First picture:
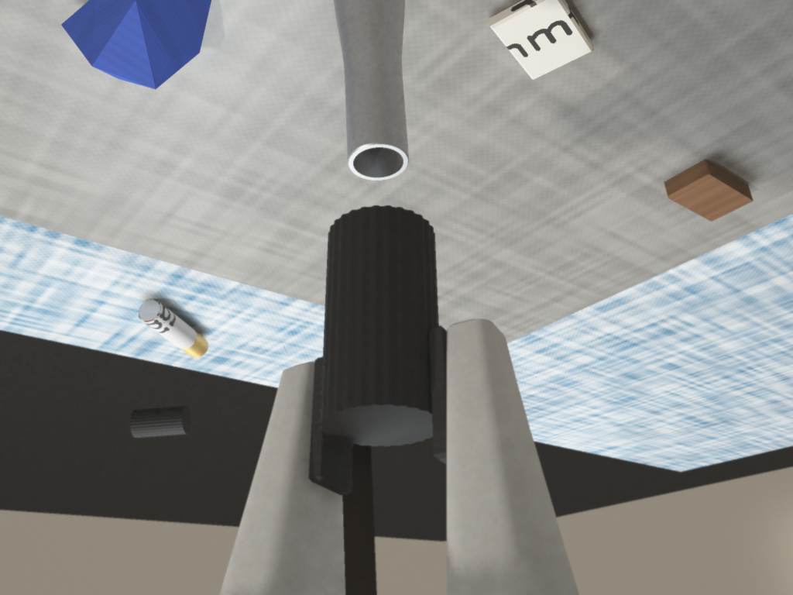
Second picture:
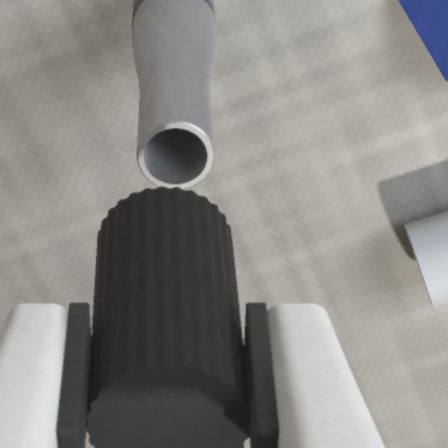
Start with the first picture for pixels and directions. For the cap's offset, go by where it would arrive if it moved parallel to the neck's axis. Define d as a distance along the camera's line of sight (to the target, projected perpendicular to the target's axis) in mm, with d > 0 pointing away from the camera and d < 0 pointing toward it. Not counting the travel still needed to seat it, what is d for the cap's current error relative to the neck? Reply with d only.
-3
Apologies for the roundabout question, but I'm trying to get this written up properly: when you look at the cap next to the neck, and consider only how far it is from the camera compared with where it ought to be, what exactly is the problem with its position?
It's too close to the camera
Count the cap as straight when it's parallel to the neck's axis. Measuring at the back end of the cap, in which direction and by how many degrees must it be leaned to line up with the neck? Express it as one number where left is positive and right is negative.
-3°
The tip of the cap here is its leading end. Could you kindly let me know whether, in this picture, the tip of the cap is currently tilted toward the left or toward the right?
The tip is tilted toward the right.
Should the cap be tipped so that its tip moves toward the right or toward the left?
Its tip should move toward the left.
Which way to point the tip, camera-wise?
Toward the camera.
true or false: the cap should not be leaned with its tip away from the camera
true
